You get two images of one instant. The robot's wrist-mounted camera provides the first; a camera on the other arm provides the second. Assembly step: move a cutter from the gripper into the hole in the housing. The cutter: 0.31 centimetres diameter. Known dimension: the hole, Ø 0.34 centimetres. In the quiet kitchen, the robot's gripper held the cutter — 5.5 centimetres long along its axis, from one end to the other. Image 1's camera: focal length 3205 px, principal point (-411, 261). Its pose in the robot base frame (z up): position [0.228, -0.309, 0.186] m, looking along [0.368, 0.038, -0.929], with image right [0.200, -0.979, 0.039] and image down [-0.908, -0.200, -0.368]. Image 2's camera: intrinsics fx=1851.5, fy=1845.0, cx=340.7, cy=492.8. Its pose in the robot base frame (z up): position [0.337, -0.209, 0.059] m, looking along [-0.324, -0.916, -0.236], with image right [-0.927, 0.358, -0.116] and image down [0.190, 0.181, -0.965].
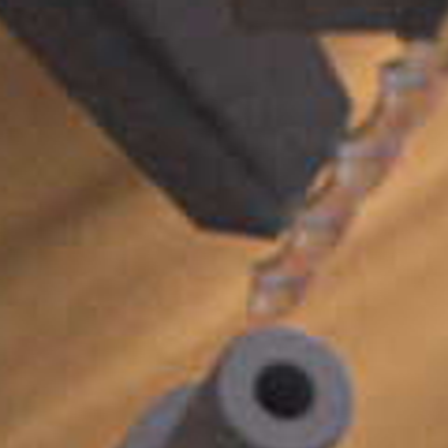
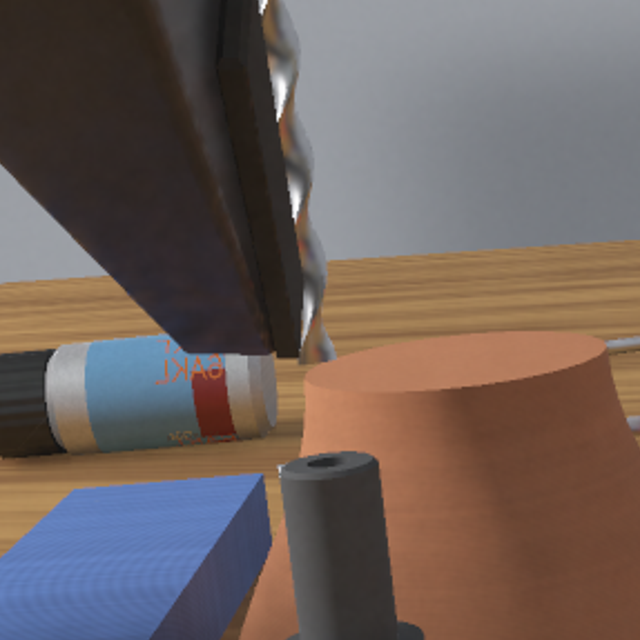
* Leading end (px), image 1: (260, 302)
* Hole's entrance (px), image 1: (284, 391)
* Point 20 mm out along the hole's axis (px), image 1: (387, 250)
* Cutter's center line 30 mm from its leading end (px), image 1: (434, 47)
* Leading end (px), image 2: (317, 361)
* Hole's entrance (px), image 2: (328, 462)
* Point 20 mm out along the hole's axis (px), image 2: (296, 201)
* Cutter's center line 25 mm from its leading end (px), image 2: (274, 15)
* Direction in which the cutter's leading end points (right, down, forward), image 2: [0.12, 0.97, 0.23]
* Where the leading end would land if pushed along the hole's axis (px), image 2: (330, 472)
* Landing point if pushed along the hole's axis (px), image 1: (223, 359)
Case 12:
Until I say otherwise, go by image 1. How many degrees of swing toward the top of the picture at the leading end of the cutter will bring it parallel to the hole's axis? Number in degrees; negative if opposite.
0.0
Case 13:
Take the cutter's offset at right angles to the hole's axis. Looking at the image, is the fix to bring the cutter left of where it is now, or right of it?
The fix is to bring it right.
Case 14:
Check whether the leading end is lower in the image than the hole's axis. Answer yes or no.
No
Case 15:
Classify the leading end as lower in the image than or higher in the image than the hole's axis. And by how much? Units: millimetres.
Higher, 1.7 mm
